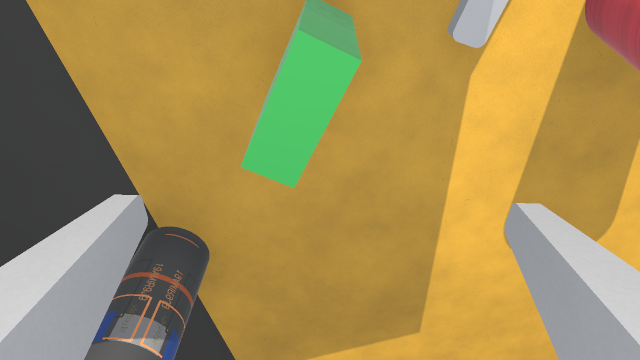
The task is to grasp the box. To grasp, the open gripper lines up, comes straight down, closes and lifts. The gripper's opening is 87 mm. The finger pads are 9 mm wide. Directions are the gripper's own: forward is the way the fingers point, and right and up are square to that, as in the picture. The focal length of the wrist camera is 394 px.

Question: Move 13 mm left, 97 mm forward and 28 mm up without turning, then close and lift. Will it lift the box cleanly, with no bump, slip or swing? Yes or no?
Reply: No

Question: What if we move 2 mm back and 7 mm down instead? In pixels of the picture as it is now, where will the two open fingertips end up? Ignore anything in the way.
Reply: (146, 234) and (502, 243)

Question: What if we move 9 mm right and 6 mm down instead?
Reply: (186, 227) and (538, 235)
